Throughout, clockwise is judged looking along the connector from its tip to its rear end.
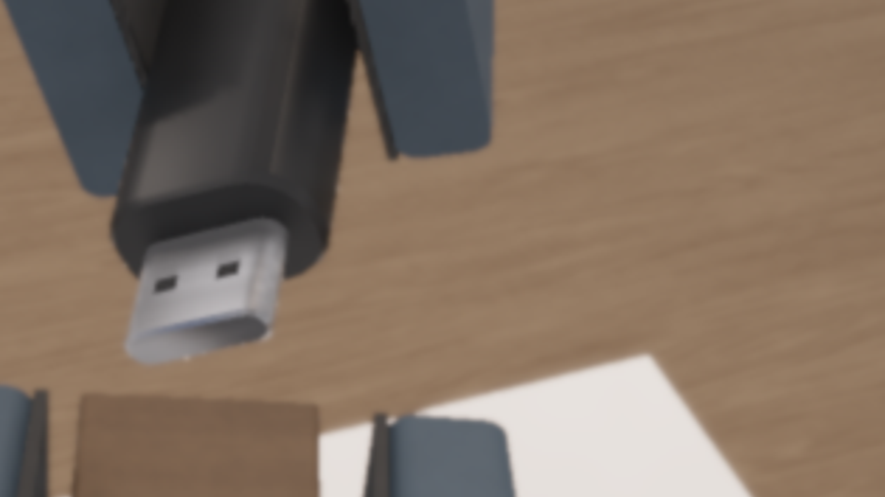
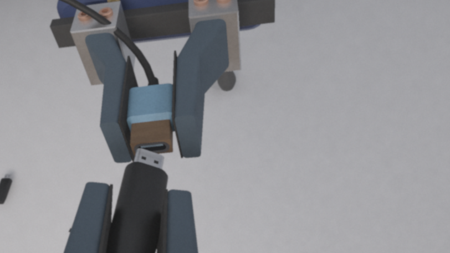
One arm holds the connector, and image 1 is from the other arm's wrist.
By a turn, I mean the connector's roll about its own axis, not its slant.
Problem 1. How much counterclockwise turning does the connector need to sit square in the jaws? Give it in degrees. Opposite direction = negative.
-13.5
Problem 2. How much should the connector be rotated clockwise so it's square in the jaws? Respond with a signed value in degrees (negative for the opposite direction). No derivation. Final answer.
13.5
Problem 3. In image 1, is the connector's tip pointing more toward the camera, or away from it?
toward
